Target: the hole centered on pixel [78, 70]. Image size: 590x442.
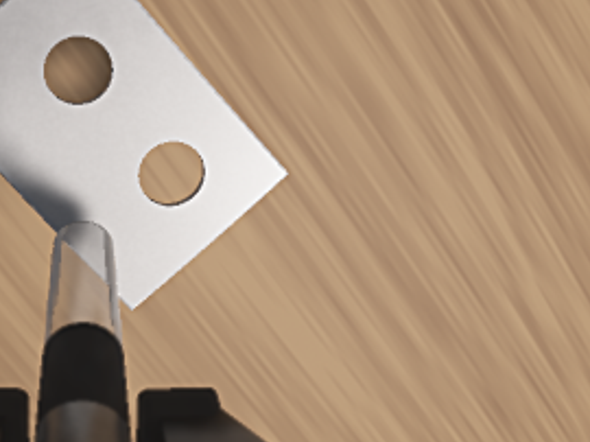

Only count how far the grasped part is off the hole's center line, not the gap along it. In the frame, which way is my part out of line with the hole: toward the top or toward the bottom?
bottom
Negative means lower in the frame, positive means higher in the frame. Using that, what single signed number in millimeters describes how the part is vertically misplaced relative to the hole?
-27.1 mm
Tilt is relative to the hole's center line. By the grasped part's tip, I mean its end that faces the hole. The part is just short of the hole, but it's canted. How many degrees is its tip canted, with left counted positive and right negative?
-5.9°
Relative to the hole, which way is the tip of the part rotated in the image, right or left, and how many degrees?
Right, 5.9 degrees
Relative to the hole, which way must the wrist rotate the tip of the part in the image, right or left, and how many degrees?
Left, 5.9 degrees
